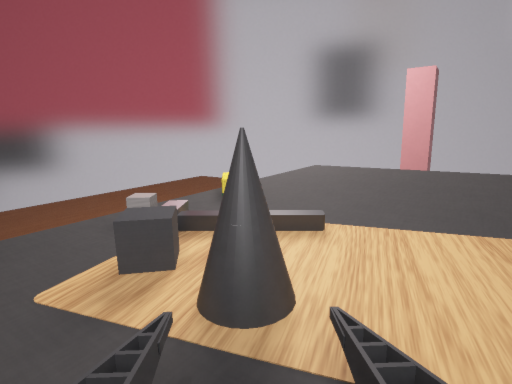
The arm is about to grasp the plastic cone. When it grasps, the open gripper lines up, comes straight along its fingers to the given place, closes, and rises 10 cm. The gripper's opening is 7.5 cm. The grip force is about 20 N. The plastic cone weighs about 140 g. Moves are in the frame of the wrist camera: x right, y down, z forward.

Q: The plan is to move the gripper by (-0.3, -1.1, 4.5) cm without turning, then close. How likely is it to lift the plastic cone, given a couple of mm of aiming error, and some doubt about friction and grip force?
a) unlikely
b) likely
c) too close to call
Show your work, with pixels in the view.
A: Open fingertips: (186, 270) and (306, 267)
Their height above the table: 3.3 cm
Way in: clear.
The fingers overlap it by 0.5 cm from their tips.
They only catch its edge, so the first finger pushes it aside.
Answer: a

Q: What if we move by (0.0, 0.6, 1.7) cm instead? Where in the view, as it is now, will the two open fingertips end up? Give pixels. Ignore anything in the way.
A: (181, 314) and (321, 309)

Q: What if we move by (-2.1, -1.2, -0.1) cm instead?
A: (128, 291) and (286, 287)

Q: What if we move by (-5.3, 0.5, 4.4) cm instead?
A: (106, 296) and (227, 292)

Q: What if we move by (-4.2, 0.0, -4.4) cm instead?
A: (11, 369) and (235, 361)

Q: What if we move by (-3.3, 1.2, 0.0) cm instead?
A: (102, 341) and (260, 336)

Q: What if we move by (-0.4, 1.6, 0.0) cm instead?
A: (164, 349) and (321, 344)

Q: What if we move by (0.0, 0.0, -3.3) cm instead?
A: (148, 352) and (350, 345)

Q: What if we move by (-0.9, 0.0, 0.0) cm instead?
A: (154, 316) and (311, 311)
